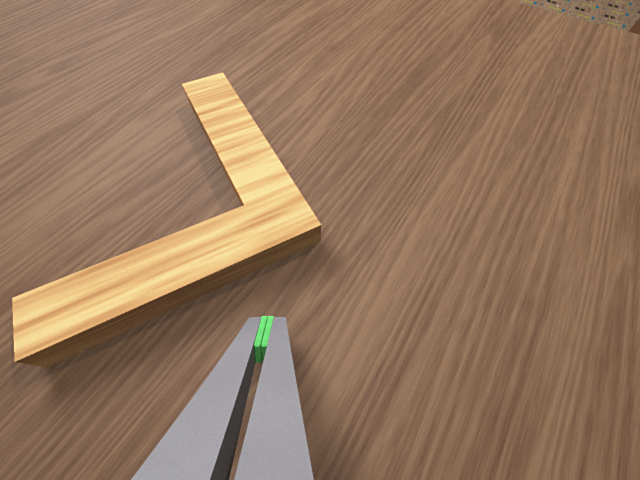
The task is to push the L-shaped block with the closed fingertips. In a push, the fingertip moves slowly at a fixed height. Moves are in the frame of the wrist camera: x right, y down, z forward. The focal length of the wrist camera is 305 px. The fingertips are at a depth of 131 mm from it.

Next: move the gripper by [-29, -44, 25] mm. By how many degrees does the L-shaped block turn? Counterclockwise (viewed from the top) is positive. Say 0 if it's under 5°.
0

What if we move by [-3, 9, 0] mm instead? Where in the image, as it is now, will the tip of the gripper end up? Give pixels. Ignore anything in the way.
[262, 343]
